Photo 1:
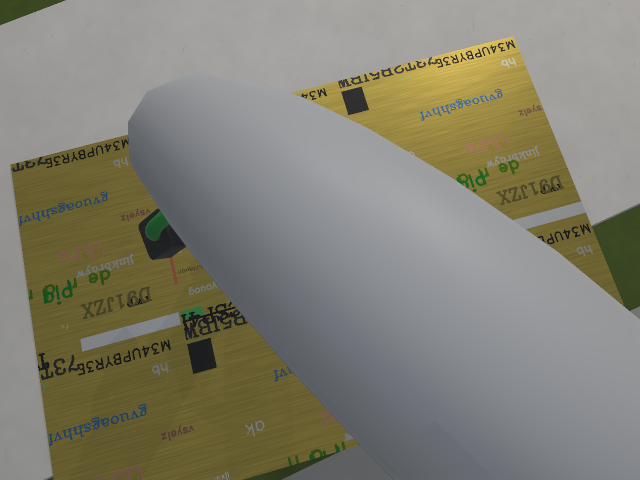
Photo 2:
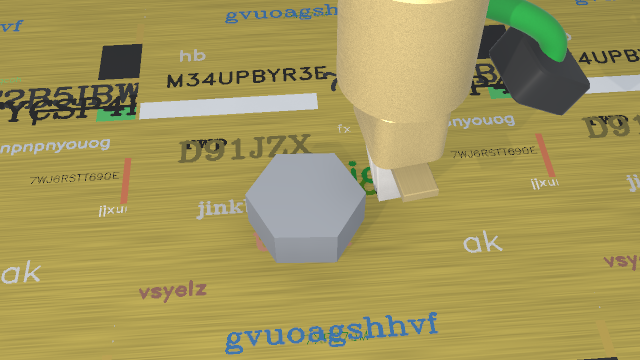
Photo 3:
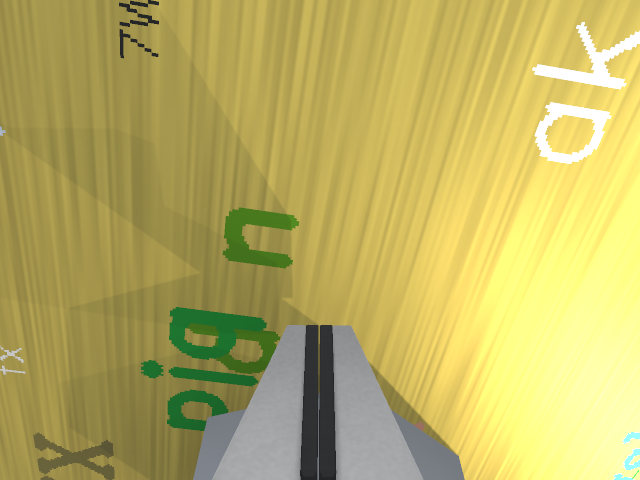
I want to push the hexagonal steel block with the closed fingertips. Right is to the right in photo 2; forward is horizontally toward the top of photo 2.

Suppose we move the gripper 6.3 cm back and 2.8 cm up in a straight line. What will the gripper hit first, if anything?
Nothing
